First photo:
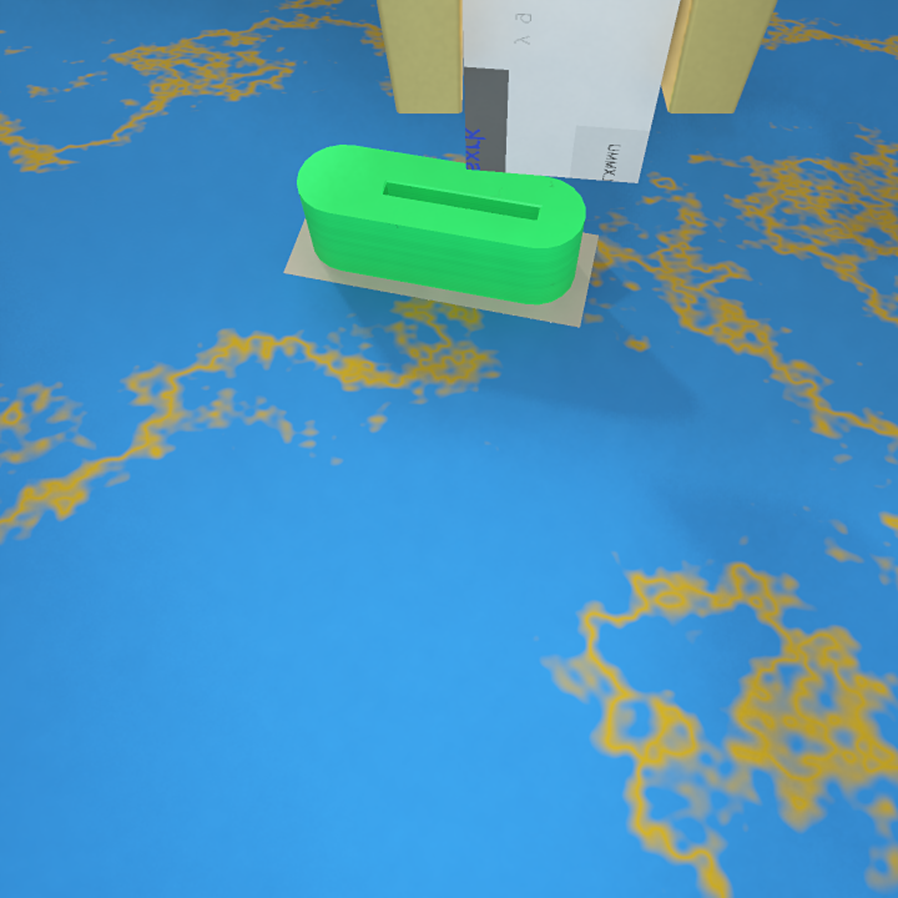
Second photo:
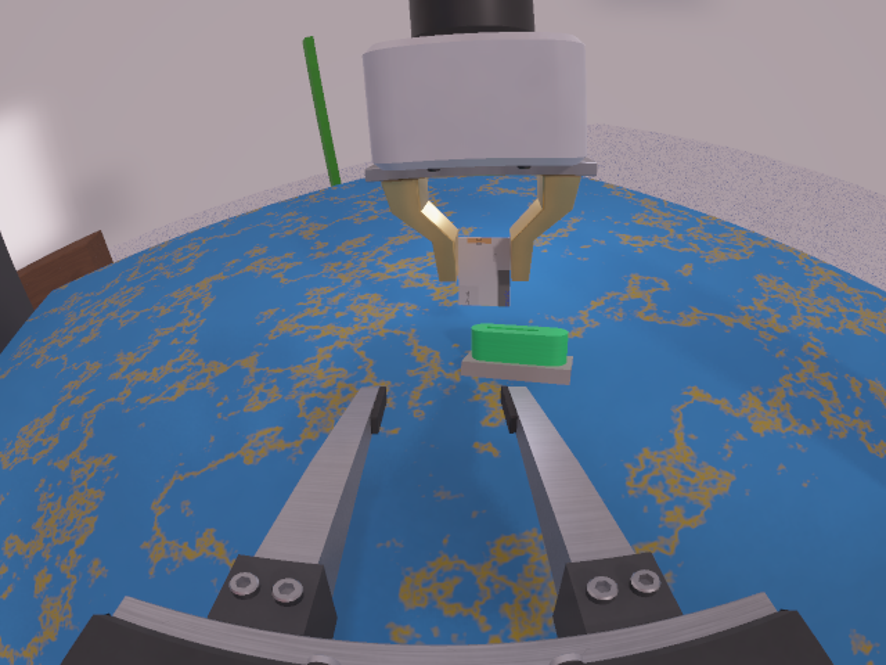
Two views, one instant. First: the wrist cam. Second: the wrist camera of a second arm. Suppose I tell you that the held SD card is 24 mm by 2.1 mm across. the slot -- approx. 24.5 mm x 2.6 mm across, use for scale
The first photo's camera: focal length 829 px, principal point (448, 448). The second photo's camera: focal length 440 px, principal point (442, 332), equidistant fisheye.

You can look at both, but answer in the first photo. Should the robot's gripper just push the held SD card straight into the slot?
No. Twist the held SD card 5 degrees clockwise, as seen from its back end. Shift the held SD card 13.2 mm left and 3.6 mm away from the camera. Then slide it straight in.

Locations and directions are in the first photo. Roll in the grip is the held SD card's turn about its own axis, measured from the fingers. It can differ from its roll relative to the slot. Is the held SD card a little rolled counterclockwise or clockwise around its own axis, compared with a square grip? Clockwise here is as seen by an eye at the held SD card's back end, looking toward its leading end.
Clockwise
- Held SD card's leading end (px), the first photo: (551, 171)
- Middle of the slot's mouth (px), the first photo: (460, 199)
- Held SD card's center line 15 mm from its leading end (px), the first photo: (560, 82)
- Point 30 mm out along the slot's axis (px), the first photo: (457, 27)
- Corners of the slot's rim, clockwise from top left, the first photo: (386, 180), (540, 206), (537, 219), (382, 193)
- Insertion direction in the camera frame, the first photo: [0.03, 0.43, 0.90]
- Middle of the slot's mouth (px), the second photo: (511, 328)
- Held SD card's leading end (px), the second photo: (484, 305)
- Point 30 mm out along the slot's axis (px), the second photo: (512, 264)
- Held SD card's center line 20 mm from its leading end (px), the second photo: (484, 263)
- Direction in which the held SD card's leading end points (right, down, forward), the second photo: [0.02, 0.96, 0.29]
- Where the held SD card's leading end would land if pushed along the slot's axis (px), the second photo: (484, 326)
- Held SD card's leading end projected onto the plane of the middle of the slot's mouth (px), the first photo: (545, 220)

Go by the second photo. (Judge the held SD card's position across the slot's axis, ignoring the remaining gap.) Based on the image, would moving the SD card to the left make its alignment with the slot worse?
Yes
